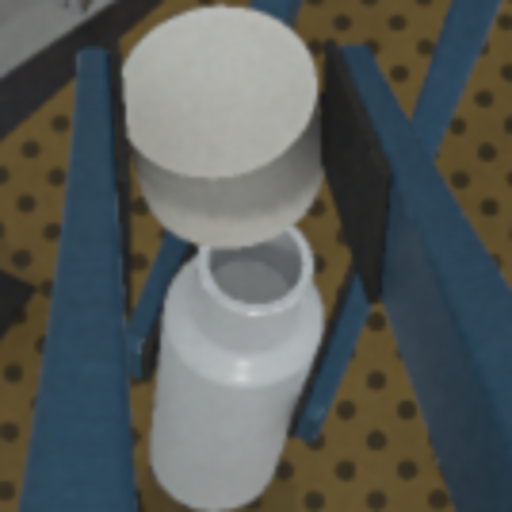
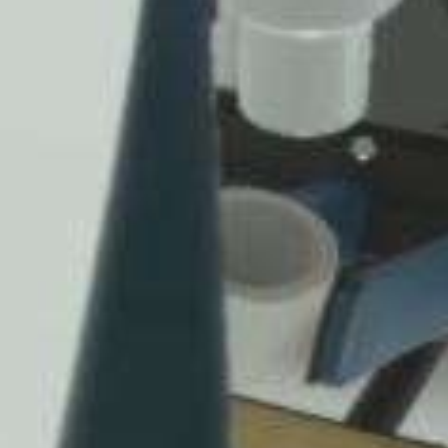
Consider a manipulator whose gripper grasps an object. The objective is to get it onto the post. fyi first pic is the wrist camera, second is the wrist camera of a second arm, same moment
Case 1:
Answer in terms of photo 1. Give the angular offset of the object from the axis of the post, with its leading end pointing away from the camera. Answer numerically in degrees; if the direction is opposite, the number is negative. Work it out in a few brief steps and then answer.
Leading end at (231, 166)
10 mm back along its center line: (222, 121)
If it were straight, that would be at (238, 120)
The difference has a component of 3.4 px toward the camera
At about 7.79 px/mm, that's 3.4 / 7.79 = 0.4 mm
Its back end leans asin(0.4 / 10) = 2° that way, so its leading end points away from the camera
=> +2

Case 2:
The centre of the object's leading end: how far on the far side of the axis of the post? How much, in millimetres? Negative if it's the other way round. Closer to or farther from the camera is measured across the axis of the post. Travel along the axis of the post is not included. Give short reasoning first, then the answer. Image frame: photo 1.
Photo 1: leading end at (231, 166), post at (255, 261)
Photo 2: leading end at (254, 241), post at (302, 102)
Let g be the gap along the axis, d the offset away from photo 1's camera, and s the offset to the right in photo 1
s ≈ -4.9 mm
In photo 1 it looks 10.1 mm out along the axis: 0.45 g + 0.89 d + 0.03 s = 10.1
In photo 2 it looks 17.9 mm out along the axis: 0.84 g + 0.54 d + 0.05 s = 17.9
Solving: g = 21.0 mm, d = 0.9 mm
=> +0.9

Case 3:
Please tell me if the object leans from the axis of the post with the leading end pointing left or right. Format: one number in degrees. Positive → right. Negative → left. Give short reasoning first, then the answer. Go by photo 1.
Leading end at (231, 166)
10 mm back along its center line: (222, 121)
If it were straight, that would be at (238, 120)
The difference has a component of 15.6 px left
At about 9.14 px/mm, that's 15.6 / 9.14 = 1.7 mm
Its back end leans asin(1.7 / 10) = 10° that way, so its leading end points right
=> +10
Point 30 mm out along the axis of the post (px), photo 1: (281, 139)
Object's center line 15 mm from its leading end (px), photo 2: (232, 323)
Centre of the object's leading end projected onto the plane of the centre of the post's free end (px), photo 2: (259, 103)
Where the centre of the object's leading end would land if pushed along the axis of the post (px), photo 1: (218, 248)
